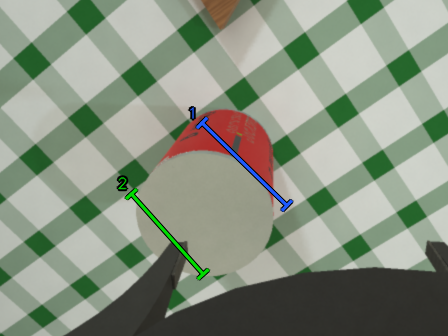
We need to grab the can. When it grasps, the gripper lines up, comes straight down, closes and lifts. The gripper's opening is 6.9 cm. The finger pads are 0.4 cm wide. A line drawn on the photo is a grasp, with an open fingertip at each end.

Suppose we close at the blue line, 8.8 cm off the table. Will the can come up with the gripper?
No.
